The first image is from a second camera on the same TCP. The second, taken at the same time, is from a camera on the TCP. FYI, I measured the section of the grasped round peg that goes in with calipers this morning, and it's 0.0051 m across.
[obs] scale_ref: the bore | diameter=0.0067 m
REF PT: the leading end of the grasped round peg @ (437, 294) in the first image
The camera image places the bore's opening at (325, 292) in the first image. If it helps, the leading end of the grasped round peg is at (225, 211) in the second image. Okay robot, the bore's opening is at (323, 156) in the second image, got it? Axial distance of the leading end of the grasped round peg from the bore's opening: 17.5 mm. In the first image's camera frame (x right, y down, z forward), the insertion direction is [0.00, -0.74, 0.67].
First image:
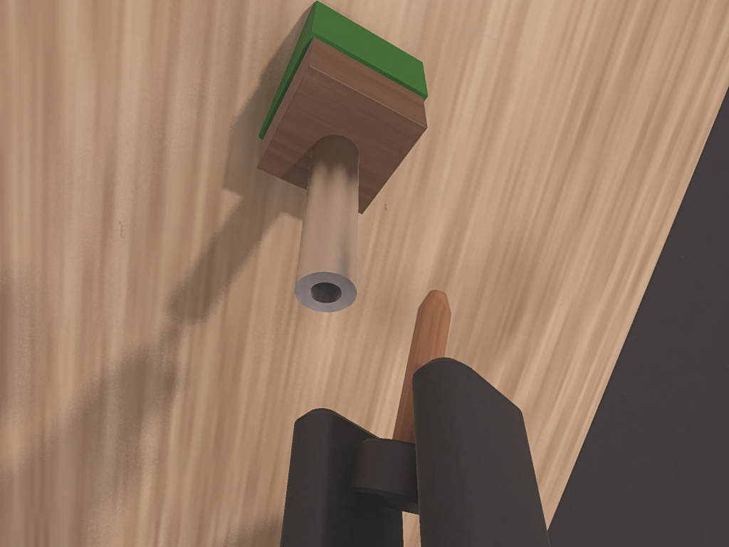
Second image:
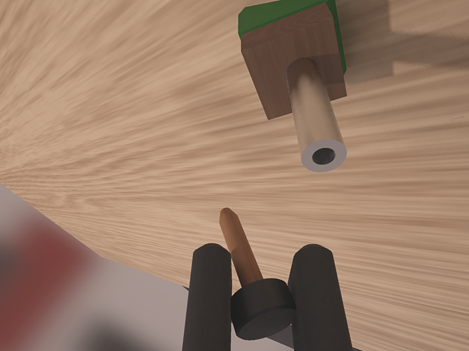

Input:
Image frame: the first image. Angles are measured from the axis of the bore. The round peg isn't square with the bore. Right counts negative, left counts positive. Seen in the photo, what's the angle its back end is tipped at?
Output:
13.2°
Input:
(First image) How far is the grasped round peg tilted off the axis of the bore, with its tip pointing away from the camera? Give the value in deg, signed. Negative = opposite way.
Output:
-12.7
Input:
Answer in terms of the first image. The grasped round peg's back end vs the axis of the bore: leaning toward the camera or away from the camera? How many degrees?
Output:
Away, 12.7°
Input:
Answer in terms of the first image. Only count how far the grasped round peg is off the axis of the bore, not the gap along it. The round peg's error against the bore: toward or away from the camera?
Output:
Toward
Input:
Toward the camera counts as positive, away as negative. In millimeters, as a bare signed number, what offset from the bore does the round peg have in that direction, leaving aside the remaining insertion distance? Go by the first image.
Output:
20.0
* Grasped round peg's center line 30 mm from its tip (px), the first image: (400, 499)
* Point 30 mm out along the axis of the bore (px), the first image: (316, 429)
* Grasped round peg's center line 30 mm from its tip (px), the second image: (267, 321)
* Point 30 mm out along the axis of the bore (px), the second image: (346, 245)
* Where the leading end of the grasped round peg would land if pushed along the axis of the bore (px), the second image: (227, 165)
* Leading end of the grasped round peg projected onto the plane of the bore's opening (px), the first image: (428, 218)
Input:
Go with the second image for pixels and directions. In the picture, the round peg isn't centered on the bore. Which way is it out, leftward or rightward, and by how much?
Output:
Leftward, 28.1 mm
